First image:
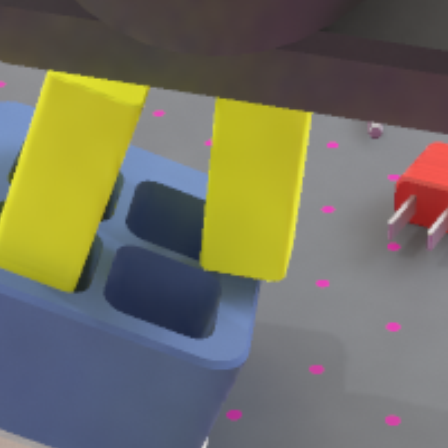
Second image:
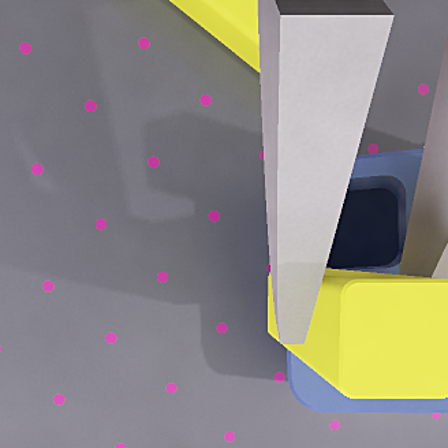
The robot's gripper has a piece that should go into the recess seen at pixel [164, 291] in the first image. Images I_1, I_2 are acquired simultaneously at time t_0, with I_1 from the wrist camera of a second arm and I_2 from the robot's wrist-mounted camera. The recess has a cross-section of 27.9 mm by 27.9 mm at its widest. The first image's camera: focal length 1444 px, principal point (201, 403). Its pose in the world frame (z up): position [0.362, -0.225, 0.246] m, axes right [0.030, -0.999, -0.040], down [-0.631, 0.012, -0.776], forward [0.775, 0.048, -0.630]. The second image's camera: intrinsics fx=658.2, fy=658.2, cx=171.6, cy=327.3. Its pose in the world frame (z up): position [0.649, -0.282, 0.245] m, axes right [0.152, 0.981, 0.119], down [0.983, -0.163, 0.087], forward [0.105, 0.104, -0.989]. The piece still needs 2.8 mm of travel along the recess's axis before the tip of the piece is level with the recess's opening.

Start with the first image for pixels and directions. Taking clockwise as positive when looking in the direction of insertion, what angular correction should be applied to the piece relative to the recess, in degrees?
-3.4°
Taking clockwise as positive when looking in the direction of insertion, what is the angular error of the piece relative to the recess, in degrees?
3.4°
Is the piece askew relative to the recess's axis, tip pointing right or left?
Right
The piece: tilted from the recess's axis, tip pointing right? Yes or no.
Yes
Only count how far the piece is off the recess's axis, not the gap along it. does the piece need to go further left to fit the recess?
yes
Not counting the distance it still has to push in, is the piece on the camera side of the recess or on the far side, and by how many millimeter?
On the far side, 25.3 mm.
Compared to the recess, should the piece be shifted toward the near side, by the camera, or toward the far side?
Toward the near side, 25.3 mm.
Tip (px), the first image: (247, 254)
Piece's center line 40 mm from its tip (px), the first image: (264, 112)
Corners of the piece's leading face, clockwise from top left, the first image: (214, 227), (291, 240), (281, 283), (200, 269)
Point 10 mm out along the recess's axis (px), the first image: (177, 259)
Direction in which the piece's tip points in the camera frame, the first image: [-0.08, 0.77, 0.63]
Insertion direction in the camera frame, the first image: [-0.34, 0.70, 0.63]
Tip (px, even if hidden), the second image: (301, 302)
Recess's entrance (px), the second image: (358, 223)
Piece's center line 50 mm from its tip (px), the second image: (343, 318)
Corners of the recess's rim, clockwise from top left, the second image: (310, 181), (405, 173), (407, 266), (313, 271)
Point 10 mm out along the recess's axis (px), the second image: (358, 222)
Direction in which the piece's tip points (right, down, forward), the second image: [0.00, -0.11, 0.99]
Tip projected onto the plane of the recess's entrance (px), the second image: (302, 302)
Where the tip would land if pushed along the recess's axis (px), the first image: (243, 263)
